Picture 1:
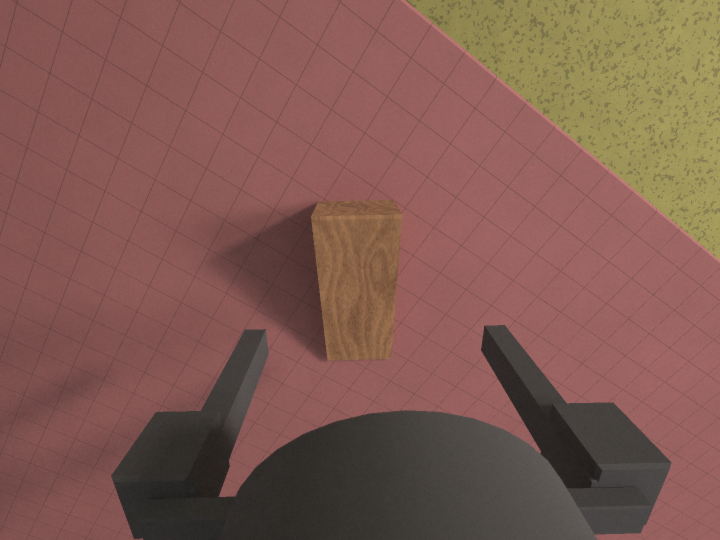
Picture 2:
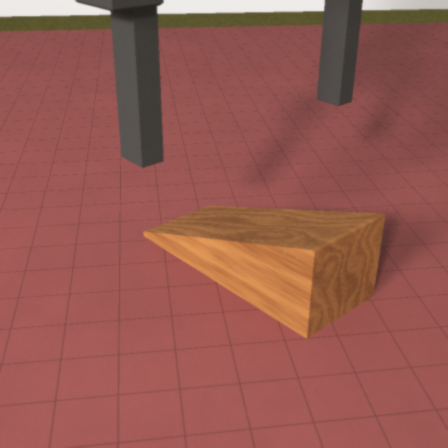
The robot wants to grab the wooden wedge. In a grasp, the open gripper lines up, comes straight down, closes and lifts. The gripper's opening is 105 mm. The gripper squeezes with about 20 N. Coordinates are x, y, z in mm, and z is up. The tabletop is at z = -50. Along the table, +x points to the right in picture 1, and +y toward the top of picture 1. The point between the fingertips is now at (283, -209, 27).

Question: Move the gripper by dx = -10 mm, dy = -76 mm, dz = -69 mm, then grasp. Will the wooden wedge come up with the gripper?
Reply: No

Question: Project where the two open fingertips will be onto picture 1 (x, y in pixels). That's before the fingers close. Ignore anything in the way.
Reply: (284, 378) and (425, 375)

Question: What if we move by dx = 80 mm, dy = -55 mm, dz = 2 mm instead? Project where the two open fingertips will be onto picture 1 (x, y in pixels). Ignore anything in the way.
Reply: (425, 429) and (617, 424)

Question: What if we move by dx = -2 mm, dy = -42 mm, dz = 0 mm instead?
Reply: (271, 409) and (469, 405)

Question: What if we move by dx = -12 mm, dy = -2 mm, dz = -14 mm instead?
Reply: (250, 331) and (450, 327)

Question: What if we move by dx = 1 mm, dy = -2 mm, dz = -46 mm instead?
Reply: (285, 302) and (457, 300)

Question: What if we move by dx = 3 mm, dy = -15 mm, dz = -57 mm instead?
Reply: (293, 313) and (453, 310)

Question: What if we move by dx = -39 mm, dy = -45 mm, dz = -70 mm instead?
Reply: (240, 342) and (387, 339)

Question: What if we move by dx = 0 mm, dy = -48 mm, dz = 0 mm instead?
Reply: (276, 418) and (471, 414)
